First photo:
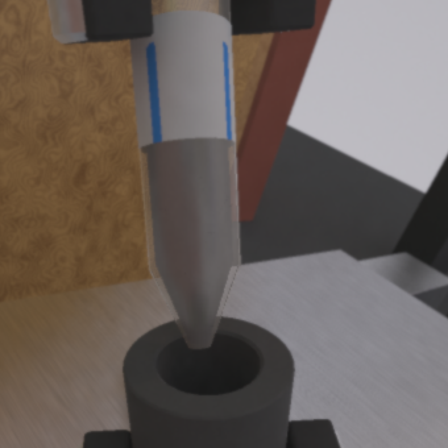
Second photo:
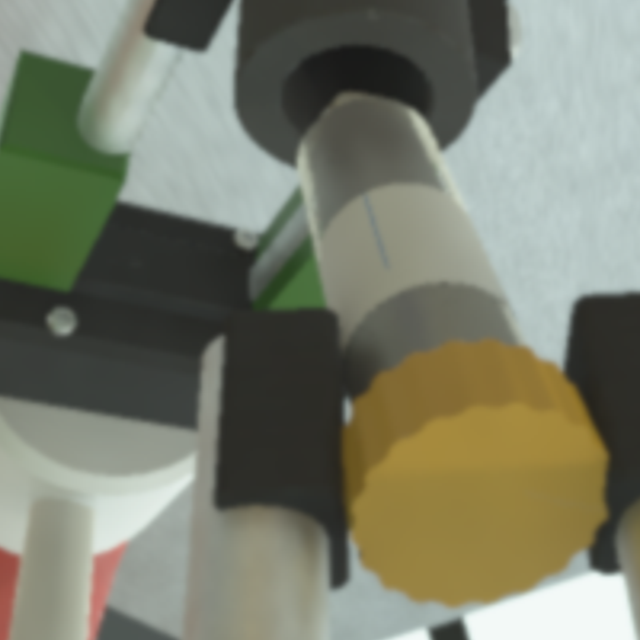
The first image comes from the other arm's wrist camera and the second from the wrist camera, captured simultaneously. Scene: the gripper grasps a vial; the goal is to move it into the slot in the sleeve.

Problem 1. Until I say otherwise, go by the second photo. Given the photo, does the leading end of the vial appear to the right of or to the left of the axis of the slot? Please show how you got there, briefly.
Tip at (349, 106), slot at (355, 102)
Gap along the axis ≈ 2.2 mm
Pushed straight in, it lands at (348, 93)
Its miss has a component of 6.8 px to the left
Scale that way ≈ 8.05 px/mm
Offset = 6.8 / 8.05 = 0.8 mm
Answer: left
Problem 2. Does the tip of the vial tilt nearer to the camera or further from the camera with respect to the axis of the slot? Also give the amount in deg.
20° further
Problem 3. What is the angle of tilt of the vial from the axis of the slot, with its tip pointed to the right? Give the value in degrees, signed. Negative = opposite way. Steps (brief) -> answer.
Tip at (349, 106)
50 mm back along its center line: (433, 358)
If it were straight, that would be at (357, 489)
The difference has a component of 75.6 px to the right
At about 11.13 px/mm, that's 75.6 / 11.13 = 6.8 mm
Its back end leans asin(6.8 / 50) = 8° that way, so its tip points to the left
Answer: -8
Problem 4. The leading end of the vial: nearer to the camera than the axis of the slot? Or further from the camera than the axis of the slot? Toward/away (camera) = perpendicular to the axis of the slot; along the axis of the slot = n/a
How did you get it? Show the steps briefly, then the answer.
The second photo: tip at (349, 106), slot at (355, 102)
The first photo: tip at (199, 346), slot at (207, 359)
Let g be the gap along the axis, d the offset away from the second photo's camera, and s the offset to the right in the second photo
s ≈ -0.9 mm
In the second photo it looks 0.5 mm out along the axis: 0.72 g + 0.7 d = 0.5
In the first photo it looks 2.3 mm out along the axis: 0.8 g - 0.52 d + 0.29 s = 2.3
Solving: g = 2.2 mm, d = -1.5 mm
Answer: nearer
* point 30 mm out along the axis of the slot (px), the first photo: (206, 191)
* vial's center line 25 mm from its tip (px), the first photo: (190, 200)
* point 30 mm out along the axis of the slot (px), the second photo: (361, 302)
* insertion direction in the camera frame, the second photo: [-0.04, -0.73, 0.68]
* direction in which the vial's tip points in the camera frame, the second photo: [-0.17, -0.45, 0.88]
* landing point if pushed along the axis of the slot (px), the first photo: (199, 356)
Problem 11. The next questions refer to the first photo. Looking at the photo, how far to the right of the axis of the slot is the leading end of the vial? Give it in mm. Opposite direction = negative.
-1.5
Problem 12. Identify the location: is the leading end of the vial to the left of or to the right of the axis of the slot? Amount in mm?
1.5 mm left
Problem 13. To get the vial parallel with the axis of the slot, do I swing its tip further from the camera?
yes
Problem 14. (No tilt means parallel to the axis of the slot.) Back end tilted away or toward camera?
away
